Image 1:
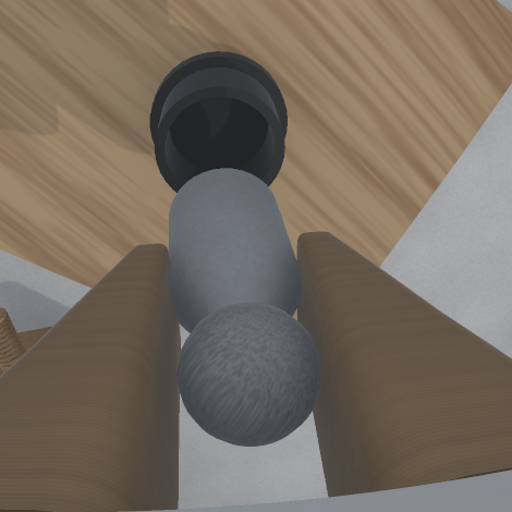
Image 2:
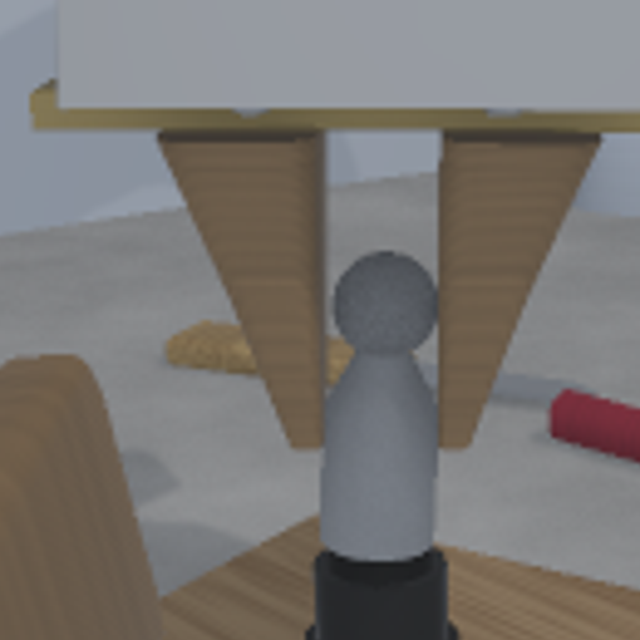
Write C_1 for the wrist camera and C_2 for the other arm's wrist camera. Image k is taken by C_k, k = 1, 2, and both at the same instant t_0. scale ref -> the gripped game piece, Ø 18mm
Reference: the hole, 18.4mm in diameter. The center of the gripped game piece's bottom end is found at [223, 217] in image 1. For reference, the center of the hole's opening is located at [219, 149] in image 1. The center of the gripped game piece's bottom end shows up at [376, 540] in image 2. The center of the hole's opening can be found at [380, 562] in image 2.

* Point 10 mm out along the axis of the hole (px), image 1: [221, 173]
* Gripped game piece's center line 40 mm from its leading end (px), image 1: [251, 386]
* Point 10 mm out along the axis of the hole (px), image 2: [378, 504]
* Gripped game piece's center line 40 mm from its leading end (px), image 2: [386, 292]
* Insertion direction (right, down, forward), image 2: [-0.05, 0.95, 0.30]
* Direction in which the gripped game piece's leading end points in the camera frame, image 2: [-0.10, 0.95, 0.29]
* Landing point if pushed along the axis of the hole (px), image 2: [377, 584]
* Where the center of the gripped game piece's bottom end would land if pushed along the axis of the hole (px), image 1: [222, 197]
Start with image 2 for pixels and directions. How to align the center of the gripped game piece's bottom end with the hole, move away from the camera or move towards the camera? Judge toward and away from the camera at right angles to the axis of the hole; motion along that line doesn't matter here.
Away
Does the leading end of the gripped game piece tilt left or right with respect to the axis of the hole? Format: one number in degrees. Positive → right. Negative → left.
-2.8
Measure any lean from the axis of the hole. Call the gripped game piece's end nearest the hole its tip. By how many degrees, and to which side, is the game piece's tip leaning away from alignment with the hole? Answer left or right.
2.8 degrees, left
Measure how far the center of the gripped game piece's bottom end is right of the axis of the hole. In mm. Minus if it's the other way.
-0.5
